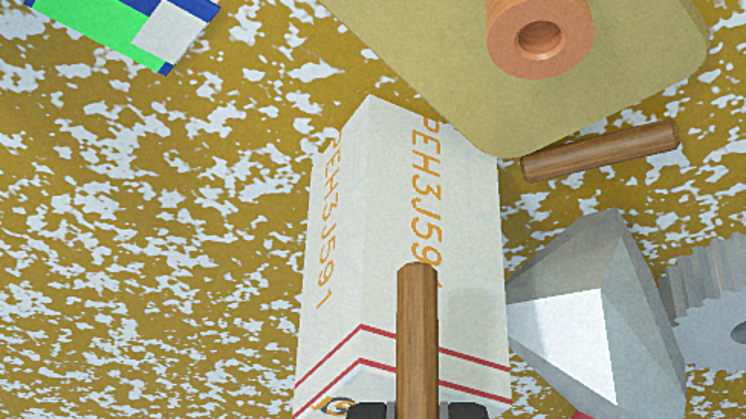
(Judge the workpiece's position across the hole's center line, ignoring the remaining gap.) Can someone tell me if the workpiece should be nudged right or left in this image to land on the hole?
It should be nudged right.
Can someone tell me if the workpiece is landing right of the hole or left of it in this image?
It's landing left of it.
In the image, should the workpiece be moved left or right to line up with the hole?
Right
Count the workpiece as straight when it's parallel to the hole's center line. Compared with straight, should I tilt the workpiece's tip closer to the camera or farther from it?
Farther from the camera.
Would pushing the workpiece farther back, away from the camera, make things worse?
Yes
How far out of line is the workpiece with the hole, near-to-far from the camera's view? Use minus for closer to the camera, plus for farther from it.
+19.0 mm
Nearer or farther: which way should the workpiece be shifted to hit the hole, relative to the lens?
Nearer
